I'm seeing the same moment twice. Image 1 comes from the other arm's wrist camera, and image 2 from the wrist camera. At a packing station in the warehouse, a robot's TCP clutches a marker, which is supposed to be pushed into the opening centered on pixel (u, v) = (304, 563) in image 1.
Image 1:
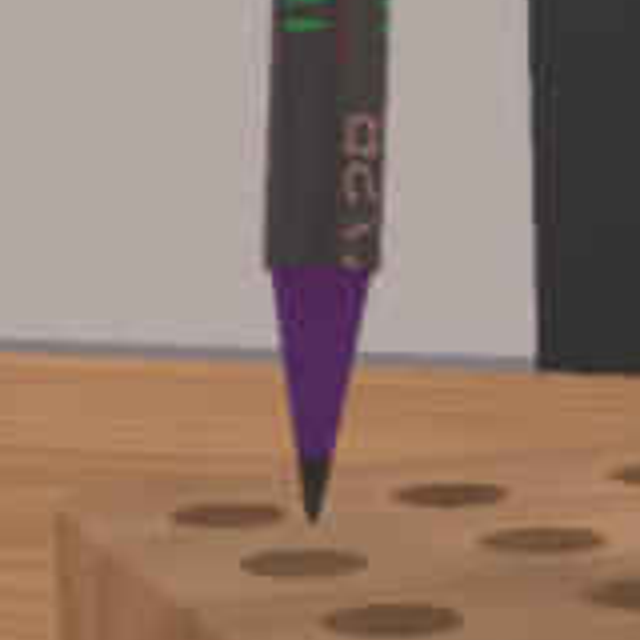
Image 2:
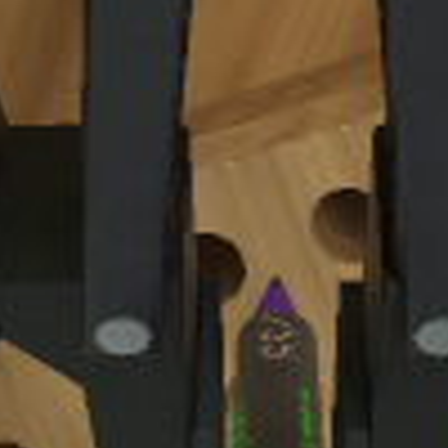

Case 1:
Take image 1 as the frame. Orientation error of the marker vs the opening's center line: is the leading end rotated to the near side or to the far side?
near side
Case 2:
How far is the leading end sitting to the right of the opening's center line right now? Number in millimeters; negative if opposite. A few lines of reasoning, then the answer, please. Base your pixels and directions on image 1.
Leading end at (312, 521), opening at (304, 563)
Gap along the axis ≈ 1.7 mm
Pushed straight in, it lands at (312, 537)
Its miss has a component of 9.9 px right
Scale that way ≈ 10.25 px/mm
Offset = 9.9 / 10.25 = 1.0 mm
So: 1.0
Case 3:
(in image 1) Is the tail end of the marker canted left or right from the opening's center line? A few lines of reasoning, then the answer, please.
Leading end at (312, 521)
50 mm back along its center line: (329, 26)
If it were straight, that would be at (294, 21)
The difference has a component of 36.5 px right
At about 10.13 px/mm, that's 36.5 / 10.13 = 3.6 mm
Its tail end leans asin(3.6 / 50) = 4° that way, so its leading end points left
So: right
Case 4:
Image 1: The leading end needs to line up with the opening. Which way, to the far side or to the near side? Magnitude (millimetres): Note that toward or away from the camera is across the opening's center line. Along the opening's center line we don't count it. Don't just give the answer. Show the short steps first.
Image 1: leading end at (312, 521), opening at (304, 563)
Image 2: leading end at (276, 279), opening at (207, 269)
Let g be the gap along the axis, d the offset away from image 1's camera, and s the offset to the right in image 1
s ≈ 1.0 mm
In image 1 it looks 4.2 mm out along the axis: 0.97 g + 0.22 d = 4.2
In image 2 it looks 9.8 mm across the axis (right is positive): 0.8 d + 0.6 s = 9.8
Solving: g = 1.7 mm, d = 11.5 mm
So: near side, 11.5 mm
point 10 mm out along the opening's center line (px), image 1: (300, 461)
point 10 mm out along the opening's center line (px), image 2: (192, 289)
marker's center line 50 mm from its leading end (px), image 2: (277, 428)
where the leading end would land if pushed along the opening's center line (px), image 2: (278, 275)
